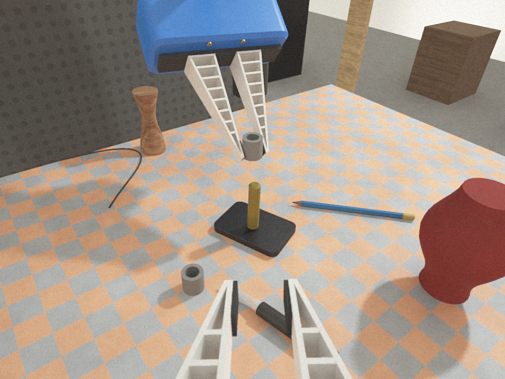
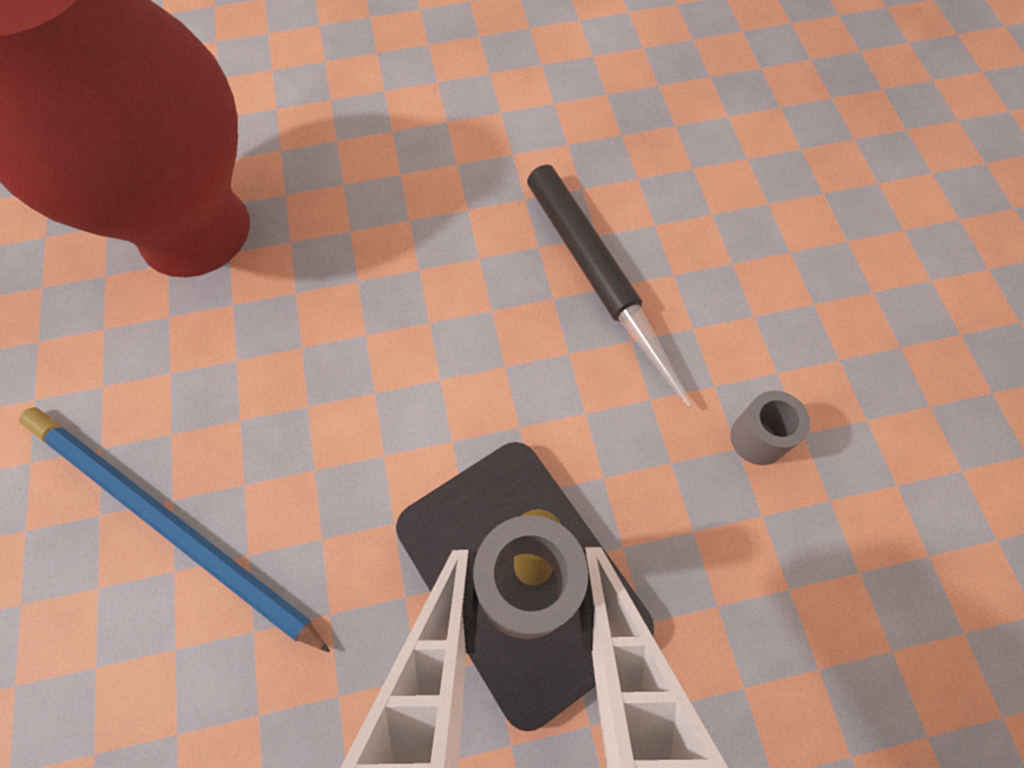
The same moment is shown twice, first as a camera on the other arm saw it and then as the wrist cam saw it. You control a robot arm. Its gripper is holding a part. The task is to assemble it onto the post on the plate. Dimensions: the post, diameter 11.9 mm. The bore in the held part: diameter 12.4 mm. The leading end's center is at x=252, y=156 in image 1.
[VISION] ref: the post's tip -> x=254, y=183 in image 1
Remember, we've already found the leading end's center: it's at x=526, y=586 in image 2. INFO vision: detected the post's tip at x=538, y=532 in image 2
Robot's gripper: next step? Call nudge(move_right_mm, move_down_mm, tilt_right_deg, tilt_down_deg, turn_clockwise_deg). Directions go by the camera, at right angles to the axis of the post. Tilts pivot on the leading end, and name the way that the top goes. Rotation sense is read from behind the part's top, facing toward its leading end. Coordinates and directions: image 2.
nudge(3.3, -14.5, -1, 0, 0)
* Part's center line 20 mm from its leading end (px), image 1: x=252, y=137
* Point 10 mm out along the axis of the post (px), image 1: x=255, y=175
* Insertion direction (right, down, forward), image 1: [-0.03, 0.80, 0.59]
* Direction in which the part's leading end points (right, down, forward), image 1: [-0.01, 0.80, 0.60]
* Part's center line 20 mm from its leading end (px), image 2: x=530, y=572
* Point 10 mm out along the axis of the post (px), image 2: x=540, y=524
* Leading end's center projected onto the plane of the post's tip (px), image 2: x=525, y=597
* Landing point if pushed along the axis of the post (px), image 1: x=251, y=175
